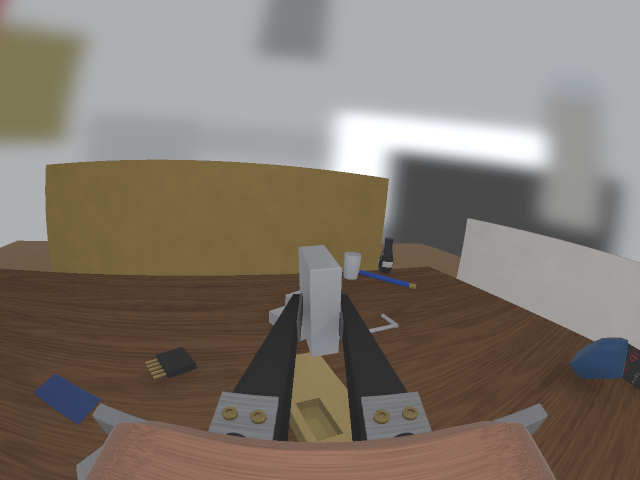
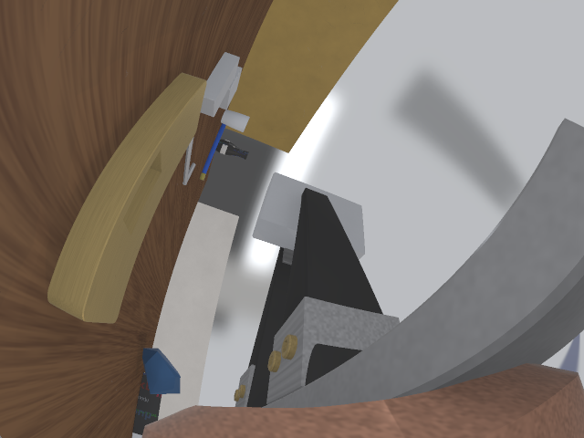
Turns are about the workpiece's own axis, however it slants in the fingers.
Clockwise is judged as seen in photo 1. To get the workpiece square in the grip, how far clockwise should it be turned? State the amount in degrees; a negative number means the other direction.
13
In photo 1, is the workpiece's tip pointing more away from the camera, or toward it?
Away
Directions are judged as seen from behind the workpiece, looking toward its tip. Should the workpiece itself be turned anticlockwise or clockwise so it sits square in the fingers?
Clockwise
